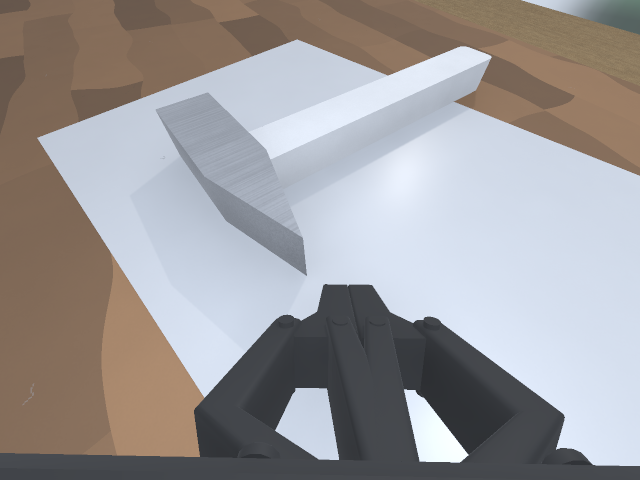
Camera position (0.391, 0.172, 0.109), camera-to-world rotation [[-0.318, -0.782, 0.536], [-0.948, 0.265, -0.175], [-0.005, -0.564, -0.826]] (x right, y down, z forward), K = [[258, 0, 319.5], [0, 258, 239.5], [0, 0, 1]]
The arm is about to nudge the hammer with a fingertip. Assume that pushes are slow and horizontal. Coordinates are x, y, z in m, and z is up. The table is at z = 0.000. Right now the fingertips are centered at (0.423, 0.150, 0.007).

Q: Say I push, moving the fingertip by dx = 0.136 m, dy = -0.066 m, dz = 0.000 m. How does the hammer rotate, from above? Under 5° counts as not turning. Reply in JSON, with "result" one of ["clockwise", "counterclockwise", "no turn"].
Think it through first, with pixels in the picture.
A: The push goes from (347, 303) to (361, 106).
In the picture, it goes mostly up.
The center of mass is at (247, 159). Projected to the push's height, it's at (250, 170).
The push's line passes right of the center of mass.
Pushing up, right of the center of mass, turns it counterclockwise.
Answer: {"result": "counterclockwise"}
